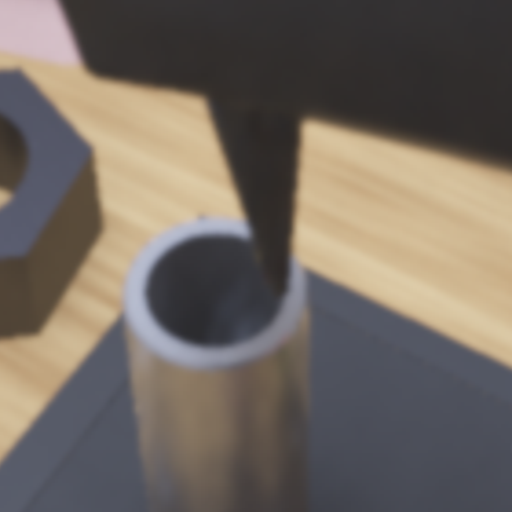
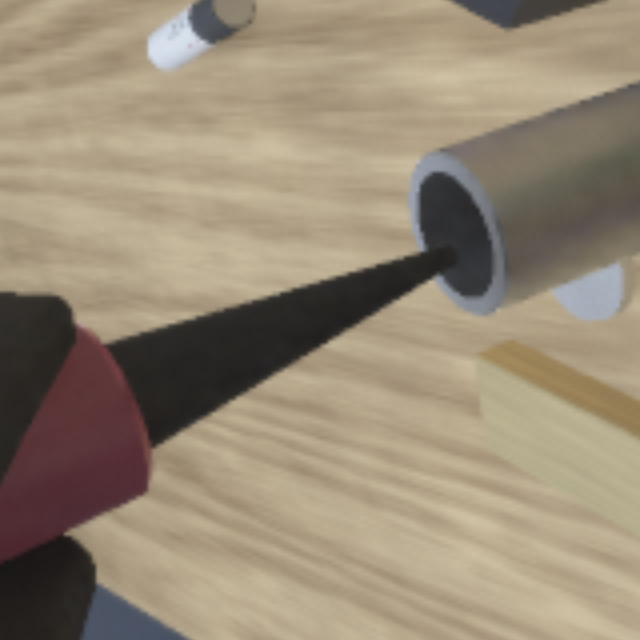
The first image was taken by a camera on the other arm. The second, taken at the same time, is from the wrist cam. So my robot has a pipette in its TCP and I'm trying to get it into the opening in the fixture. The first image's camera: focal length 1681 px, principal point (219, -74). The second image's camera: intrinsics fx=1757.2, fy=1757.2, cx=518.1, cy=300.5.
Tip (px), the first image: (279, 288)
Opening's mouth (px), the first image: (214, 288)
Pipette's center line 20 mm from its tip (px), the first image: (262, 156)
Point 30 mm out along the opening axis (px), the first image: (201, 82)
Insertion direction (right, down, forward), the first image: [0.04, 0.75, 0.66]
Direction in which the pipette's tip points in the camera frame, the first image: [0.10, 0.73, 0.68]
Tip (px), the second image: (451, 254)
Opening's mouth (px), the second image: (454, 235)
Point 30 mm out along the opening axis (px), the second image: (207, 327)
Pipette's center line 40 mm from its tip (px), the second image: (95, 411)
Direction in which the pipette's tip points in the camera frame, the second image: [0.80, -0.37, 0.46]
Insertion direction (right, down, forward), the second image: [0.80, -0.32, 0.50]
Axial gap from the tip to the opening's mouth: 5.2 mm
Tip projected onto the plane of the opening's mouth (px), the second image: (492, 238)
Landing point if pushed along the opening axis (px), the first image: (280, 320)
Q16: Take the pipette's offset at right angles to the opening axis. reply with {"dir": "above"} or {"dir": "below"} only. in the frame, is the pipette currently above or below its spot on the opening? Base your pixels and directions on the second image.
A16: {"dir": "below"}
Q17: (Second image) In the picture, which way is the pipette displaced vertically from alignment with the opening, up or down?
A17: Down
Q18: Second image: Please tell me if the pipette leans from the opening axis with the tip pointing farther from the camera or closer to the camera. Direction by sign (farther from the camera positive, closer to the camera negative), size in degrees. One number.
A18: -3
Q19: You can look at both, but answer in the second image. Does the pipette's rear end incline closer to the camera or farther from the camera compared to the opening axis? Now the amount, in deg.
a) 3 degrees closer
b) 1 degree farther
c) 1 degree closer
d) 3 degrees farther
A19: d
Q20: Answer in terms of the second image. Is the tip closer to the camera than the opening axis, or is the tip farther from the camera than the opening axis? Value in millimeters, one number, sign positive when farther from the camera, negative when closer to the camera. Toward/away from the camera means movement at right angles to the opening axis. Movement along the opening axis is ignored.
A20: -7.4
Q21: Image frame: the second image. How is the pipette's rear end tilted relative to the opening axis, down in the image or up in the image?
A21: Down
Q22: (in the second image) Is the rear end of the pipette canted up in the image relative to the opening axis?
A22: No
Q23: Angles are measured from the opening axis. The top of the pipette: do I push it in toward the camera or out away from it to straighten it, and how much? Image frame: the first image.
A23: Out away from the camera, 2 degrees
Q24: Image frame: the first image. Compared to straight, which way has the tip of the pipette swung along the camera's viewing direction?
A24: Away from the camera
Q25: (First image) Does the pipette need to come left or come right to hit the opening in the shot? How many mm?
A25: Left, 6.3 mm
